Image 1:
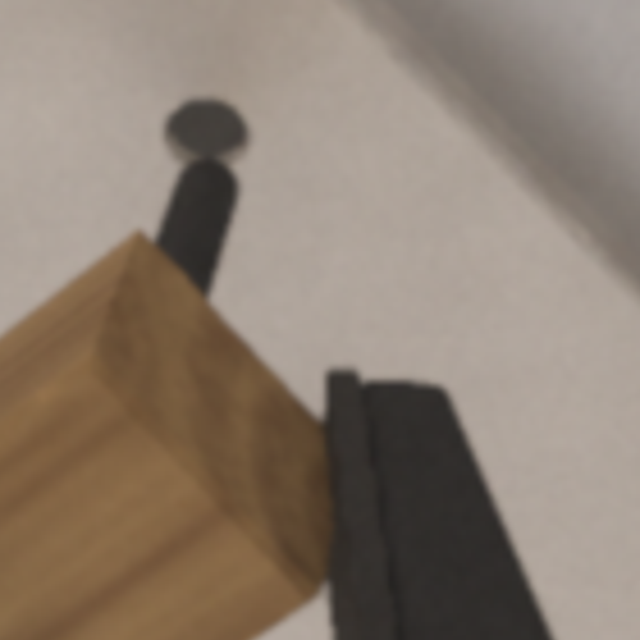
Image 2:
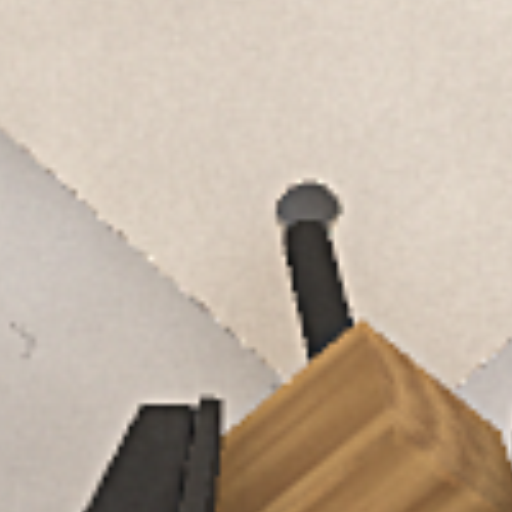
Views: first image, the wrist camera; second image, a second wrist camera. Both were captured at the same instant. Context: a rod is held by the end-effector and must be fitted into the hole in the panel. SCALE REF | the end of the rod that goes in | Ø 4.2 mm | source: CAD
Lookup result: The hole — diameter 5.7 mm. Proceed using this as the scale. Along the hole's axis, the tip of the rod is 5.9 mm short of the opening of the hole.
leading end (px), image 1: (207,188)
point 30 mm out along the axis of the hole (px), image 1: (157,433)
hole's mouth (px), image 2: (308,212)
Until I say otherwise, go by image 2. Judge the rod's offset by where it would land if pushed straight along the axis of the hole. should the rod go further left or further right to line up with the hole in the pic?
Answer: further right
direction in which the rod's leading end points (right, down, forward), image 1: [0.15, -0.29, 0.95]
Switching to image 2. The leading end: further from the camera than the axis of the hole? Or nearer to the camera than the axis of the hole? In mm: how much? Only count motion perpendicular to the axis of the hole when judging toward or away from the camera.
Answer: 0.2 mm nearer
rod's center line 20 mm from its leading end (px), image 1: (156,343)
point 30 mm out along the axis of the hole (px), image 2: (338,371)
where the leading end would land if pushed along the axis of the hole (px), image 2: (301,211)
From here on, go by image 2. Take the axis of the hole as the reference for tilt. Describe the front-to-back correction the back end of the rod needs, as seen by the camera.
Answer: Leaning toward the camera
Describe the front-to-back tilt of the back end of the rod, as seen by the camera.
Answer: Leaning away from the camera
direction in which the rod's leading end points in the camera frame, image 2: [-0.21, -0.49, 0.85]
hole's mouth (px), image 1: (206,136)
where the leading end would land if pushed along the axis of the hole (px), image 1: (215,137)
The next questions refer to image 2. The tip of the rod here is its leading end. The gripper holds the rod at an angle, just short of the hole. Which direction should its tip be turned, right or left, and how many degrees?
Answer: Right, 1.9 degrees
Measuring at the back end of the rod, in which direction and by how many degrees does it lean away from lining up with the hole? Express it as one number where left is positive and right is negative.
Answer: -1.9°
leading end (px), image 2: (306,239)
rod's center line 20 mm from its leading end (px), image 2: (339,375)
